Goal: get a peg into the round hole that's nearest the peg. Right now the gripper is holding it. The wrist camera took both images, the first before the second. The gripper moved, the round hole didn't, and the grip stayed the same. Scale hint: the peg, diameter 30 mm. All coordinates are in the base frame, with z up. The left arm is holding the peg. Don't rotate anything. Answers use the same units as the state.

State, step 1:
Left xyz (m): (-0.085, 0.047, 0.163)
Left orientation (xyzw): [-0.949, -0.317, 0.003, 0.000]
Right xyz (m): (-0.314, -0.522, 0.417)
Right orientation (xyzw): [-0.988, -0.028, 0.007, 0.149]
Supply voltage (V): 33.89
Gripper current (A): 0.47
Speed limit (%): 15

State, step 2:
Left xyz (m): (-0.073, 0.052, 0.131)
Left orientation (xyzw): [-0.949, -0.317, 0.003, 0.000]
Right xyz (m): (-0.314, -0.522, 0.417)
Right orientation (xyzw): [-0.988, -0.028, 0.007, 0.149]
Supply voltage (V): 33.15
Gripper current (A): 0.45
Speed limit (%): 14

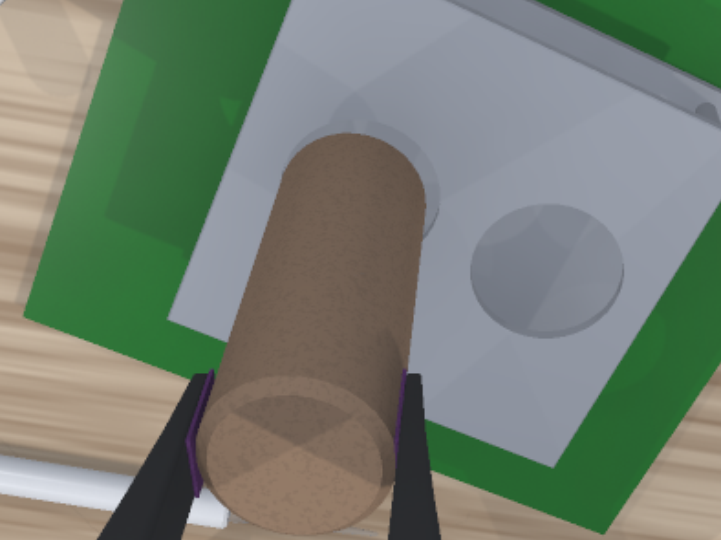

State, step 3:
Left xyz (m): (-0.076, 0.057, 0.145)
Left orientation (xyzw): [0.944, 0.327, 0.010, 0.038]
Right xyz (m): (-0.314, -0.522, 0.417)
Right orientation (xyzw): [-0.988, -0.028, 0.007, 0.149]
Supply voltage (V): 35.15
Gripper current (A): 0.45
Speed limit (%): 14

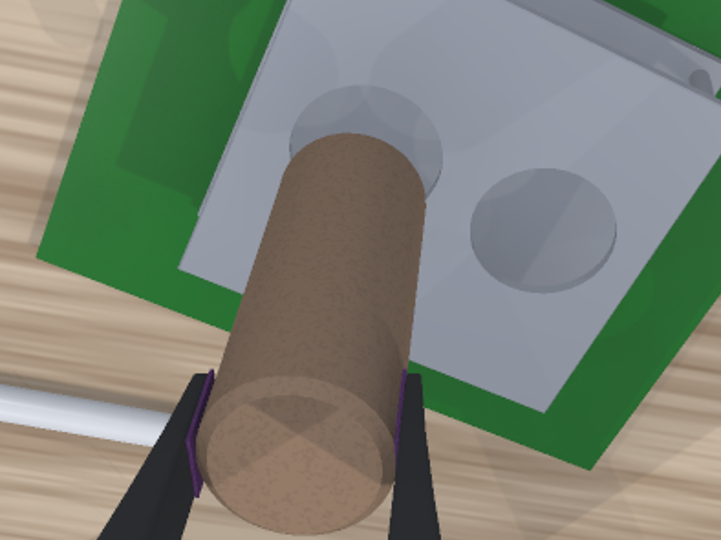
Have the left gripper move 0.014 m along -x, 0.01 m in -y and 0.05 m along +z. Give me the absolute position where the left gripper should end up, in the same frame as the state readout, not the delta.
(-0.090, 0.047, 0.195)
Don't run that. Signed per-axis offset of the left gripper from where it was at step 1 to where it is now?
(0.009, 0.010, -0.018)
